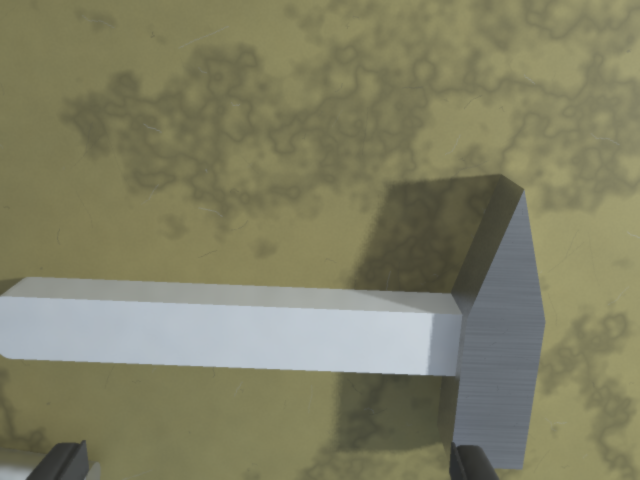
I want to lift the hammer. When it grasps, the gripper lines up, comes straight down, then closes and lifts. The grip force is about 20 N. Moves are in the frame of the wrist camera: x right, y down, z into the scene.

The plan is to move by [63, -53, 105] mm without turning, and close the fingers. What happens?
It swings in the fingers, since they grip too far from its center of mass.

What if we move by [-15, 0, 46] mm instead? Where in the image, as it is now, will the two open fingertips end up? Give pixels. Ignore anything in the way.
[96, 394] and [355, 395]

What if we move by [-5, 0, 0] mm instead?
[64, 454] and [426, 457]
